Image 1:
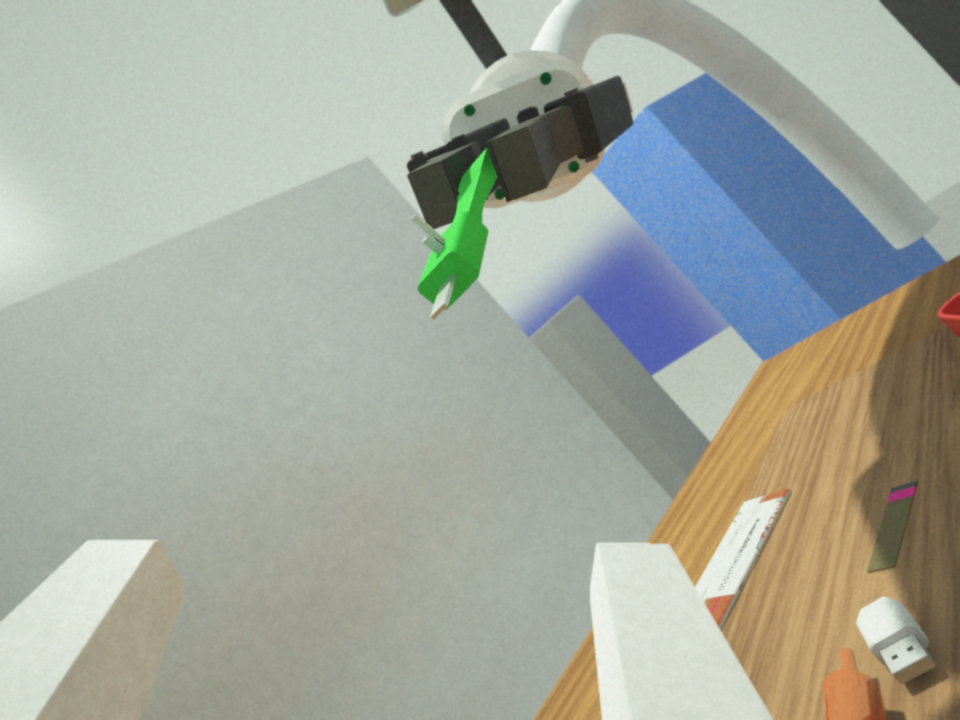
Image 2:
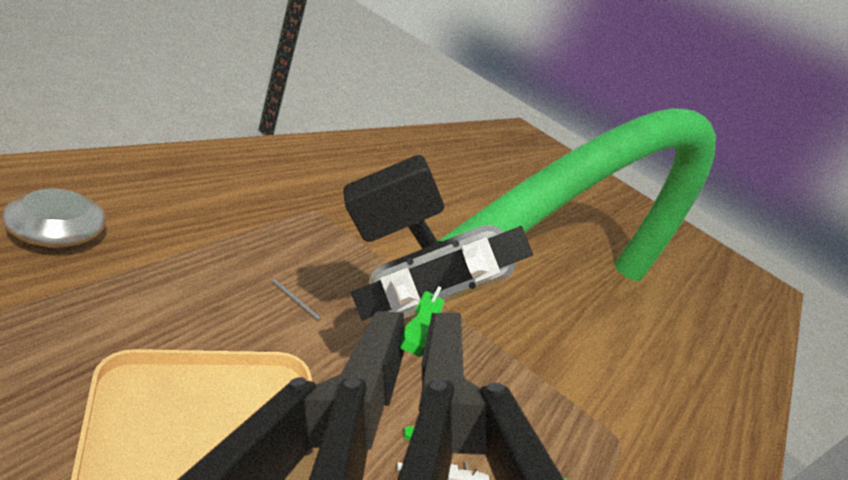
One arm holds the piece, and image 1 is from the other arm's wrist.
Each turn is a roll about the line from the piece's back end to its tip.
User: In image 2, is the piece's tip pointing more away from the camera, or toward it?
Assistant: away

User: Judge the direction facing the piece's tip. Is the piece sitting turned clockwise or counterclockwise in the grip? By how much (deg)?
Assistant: counterclockwise, 27°
